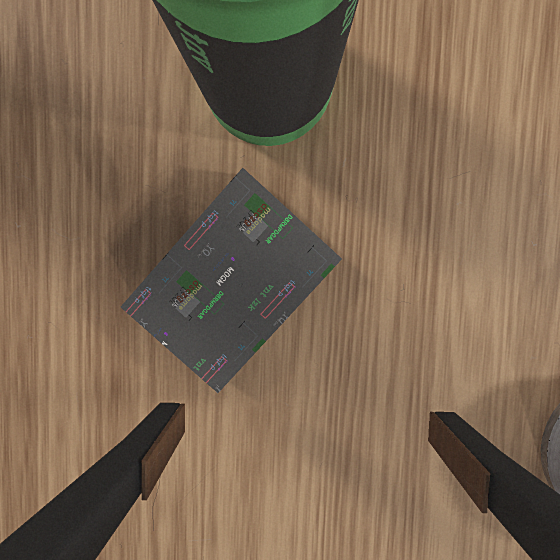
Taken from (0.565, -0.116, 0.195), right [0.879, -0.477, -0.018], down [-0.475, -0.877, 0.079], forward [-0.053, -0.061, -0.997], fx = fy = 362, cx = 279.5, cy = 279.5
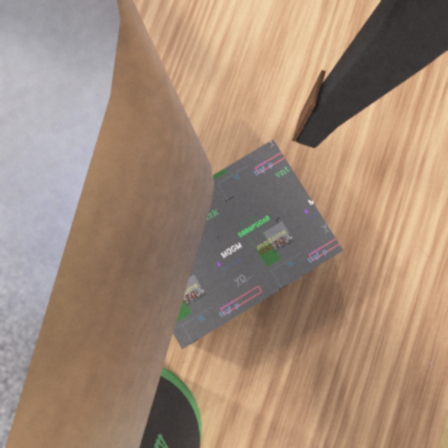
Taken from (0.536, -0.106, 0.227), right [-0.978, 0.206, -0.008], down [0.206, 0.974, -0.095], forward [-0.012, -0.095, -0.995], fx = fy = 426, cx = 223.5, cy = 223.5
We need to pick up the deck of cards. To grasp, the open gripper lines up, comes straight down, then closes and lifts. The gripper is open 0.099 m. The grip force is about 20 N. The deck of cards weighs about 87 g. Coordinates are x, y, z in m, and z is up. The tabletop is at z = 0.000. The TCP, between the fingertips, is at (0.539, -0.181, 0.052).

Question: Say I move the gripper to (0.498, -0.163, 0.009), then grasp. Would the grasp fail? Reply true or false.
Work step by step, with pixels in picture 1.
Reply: Open fingertips: (125, 386) and (311, 393)
Their height above the table: 0.009 m
Way in: clear.
The fingers overlap it by 0.009 m from their tips.
They meet a corner or a slope.
That's too steep for friction to hold.
Answer: true
